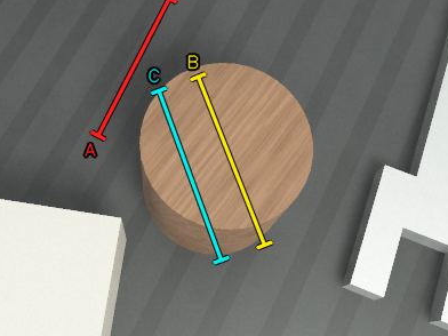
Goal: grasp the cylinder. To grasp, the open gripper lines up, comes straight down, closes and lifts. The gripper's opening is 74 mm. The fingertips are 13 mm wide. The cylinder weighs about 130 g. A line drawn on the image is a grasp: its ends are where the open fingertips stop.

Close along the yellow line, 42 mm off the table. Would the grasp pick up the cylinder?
Yes.
